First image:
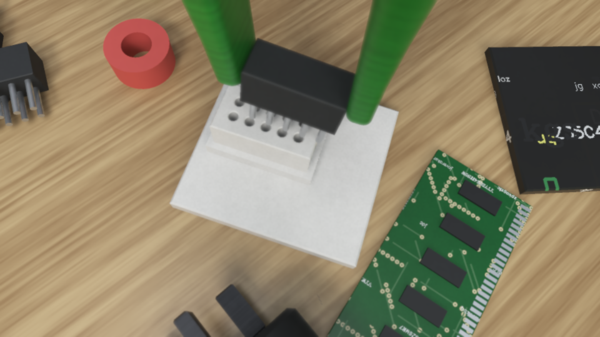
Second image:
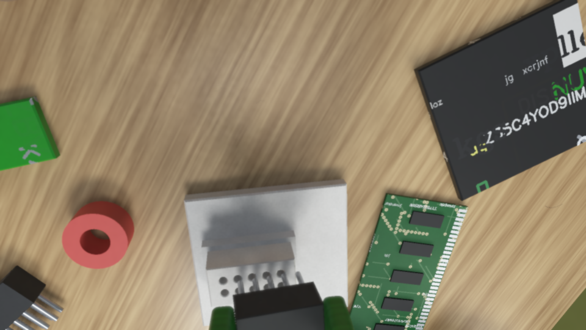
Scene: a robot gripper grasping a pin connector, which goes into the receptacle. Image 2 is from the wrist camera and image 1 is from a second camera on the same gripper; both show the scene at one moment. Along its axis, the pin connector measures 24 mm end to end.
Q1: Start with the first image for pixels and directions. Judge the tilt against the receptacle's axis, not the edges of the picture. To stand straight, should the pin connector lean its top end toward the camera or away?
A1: toward

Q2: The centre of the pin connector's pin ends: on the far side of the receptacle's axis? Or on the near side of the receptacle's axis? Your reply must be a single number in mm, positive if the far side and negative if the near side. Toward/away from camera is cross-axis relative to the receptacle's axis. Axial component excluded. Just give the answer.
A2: -1.4

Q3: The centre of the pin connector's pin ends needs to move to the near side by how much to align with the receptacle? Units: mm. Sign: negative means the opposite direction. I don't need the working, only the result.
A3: -1.4
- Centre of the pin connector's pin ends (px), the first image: x=288, y=120
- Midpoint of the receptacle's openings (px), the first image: x=268, y=119
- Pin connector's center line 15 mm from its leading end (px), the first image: x=295, y=93
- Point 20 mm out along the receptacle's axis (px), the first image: x=269, y=84
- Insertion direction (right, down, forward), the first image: [-0.07, 0.34, 0.94]
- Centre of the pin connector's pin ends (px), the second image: x=269, y=284
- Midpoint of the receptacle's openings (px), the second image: x=252, y=283
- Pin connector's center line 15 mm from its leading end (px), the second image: x=276, y=309
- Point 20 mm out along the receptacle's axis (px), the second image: x=255, y=321
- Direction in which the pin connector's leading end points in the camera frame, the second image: [-0.20, -0.26, 0.95]
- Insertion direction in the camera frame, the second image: [-0.14, -0.33, 0.93]
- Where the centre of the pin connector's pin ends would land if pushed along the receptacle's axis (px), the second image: x=269, y=280
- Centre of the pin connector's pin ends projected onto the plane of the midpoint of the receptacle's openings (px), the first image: x=288, y=124

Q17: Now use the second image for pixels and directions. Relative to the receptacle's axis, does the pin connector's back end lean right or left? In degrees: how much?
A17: 4 degrees right
